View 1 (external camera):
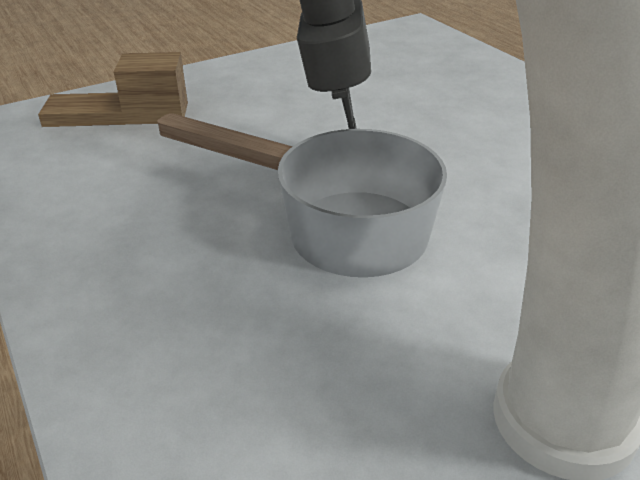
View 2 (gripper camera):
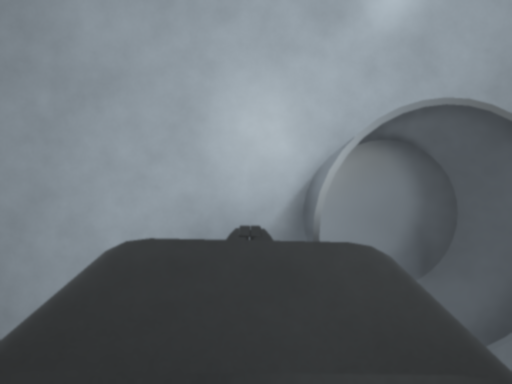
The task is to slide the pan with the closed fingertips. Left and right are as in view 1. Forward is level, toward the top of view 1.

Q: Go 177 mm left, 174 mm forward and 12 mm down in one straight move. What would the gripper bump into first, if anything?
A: Nothing
